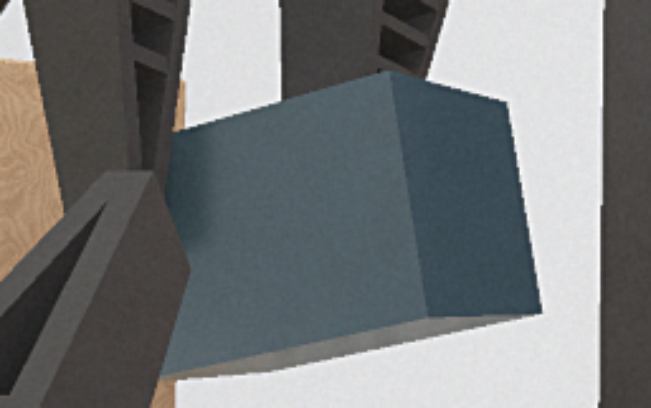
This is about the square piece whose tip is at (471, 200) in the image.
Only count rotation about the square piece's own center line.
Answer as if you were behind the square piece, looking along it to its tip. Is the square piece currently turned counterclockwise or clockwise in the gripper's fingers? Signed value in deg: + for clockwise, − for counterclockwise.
12.9
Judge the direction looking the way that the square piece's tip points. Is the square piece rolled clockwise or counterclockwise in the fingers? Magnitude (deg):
Clockwise, 12.9°
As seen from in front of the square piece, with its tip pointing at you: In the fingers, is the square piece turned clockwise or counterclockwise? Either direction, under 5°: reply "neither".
Counterclockwise
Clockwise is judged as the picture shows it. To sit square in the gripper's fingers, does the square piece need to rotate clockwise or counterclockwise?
Clockwise
